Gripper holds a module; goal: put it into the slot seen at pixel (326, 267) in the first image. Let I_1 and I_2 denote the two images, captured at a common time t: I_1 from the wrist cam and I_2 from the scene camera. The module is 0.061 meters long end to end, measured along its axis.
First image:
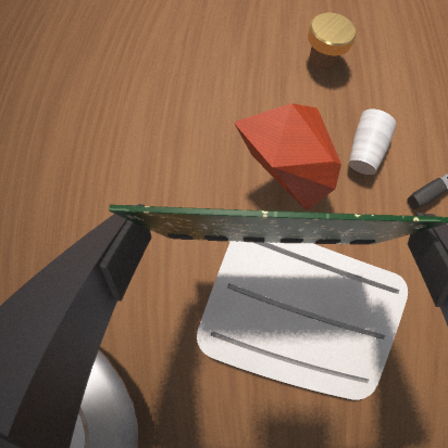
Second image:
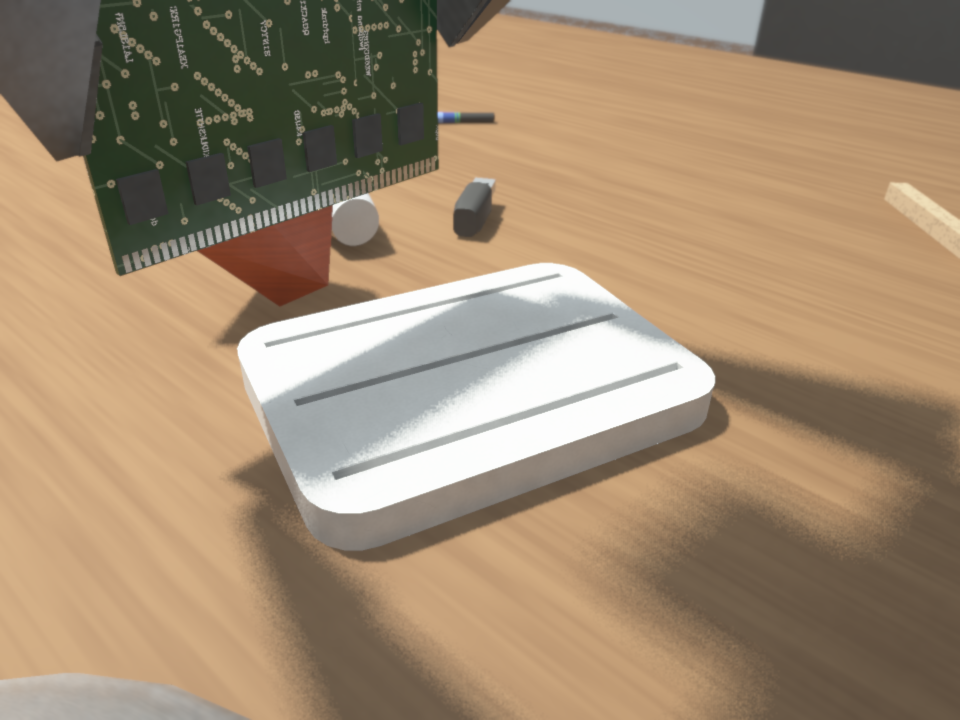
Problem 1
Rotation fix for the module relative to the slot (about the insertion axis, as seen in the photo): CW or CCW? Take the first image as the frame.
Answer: CW

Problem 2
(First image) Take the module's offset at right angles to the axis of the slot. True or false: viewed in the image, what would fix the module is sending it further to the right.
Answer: True

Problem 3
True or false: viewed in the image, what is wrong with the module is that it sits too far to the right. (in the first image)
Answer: False

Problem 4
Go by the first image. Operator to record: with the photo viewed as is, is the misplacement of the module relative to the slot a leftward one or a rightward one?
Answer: Leftward

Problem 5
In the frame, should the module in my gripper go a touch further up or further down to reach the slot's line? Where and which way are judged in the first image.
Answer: down

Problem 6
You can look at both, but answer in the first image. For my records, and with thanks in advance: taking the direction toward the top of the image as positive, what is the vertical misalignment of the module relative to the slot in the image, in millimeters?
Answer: +10.0 mm
